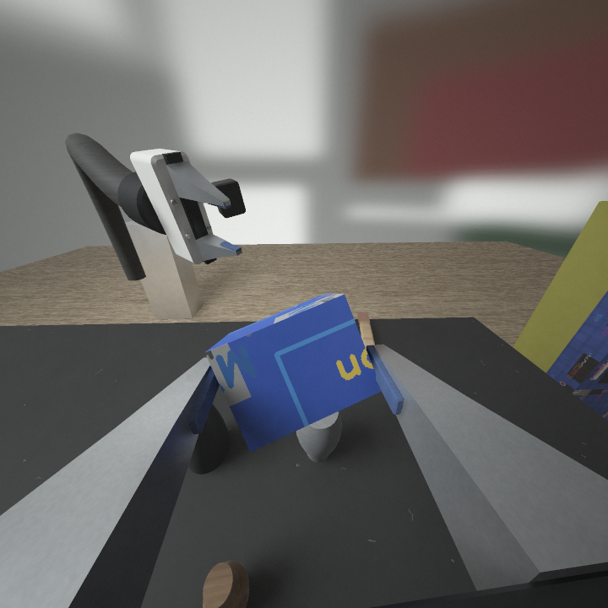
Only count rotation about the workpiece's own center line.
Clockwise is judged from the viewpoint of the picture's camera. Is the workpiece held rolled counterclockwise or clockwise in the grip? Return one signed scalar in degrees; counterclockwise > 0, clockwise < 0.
19
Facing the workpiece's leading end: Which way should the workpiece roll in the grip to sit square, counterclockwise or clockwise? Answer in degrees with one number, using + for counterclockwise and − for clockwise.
19
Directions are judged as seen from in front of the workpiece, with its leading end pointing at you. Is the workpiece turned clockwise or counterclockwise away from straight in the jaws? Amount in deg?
clockwise, 19°
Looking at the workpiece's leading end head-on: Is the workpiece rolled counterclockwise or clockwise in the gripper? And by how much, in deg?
clockwise, 19°
